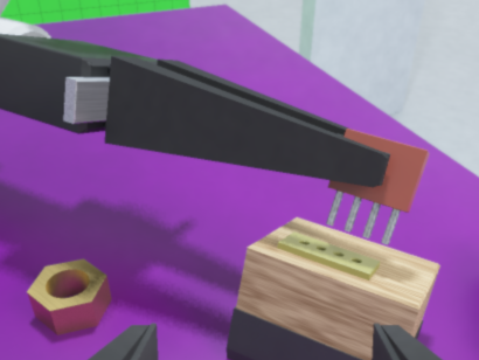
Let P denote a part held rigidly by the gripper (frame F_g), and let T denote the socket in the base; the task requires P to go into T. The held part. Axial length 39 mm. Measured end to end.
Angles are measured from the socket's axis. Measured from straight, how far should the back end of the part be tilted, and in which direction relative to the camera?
15°, toward the camera
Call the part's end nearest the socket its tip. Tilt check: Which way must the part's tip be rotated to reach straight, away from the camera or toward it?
The tip must be rotated 15° away from the camera.
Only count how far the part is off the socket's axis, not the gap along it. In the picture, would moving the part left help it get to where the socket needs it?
Yes
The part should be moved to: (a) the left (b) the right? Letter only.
a
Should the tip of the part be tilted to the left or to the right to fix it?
The tip should be tilted to the right.
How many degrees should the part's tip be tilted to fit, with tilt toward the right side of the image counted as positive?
4°
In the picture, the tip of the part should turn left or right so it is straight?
right
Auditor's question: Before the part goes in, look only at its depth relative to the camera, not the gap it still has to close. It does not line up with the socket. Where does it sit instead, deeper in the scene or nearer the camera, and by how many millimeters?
Nearer the camera, 3.6 mm
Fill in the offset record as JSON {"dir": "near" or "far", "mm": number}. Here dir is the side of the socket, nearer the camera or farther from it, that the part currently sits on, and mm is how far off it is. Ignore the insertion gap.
{"dir": "near", "mm": 3.6}
